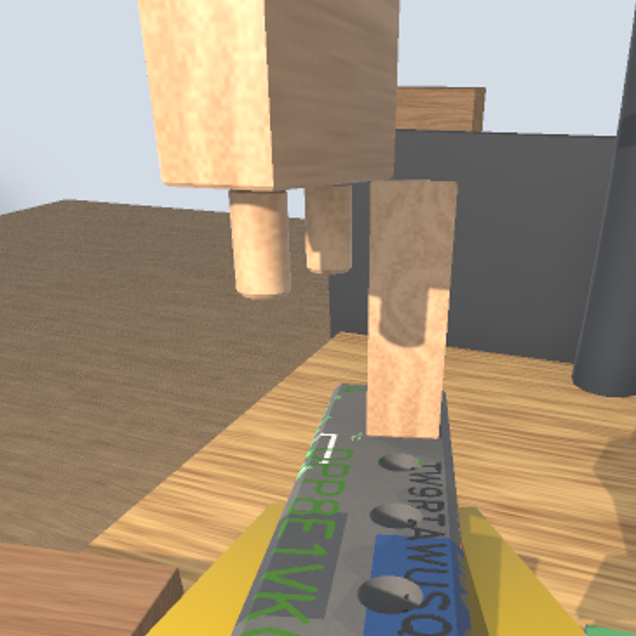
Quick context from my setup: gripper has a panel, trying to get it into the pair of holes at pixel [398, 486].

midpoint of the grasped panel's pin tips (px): [299, 281]
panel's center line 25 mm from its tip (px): [290, 36]
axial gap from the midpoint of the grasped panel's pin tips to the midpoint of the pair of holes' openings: 28.3 mm
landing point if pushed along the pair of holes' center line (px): [306, 481]
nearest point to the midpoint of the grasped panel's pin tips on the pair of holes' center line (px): [407, 285]
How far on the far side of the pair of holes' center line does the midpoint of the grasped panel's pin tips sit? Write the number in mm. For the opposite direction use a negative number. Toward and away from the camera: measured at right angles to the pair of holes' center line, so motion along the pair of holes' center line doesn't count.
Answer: 1.6
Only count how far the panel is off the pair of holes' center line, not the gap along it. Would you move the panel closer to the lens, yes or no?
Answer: Yes
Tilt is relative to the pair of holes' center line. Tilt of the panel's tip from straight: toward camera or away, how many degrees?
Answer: Away, 2°
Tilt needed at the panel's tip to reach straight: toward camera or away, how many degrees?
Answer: Toward, 2°
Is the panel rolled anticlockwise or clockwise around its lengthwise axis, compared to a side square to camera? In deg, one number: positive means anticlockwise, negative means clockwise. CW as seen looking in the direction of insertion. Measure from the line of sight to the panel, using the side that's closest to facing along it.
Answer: -27
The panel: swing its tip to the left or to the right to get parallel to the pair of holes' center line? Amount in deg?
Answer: 0°
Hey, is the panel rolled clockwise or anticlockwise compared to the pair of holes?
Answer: clockwise
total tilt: 2°
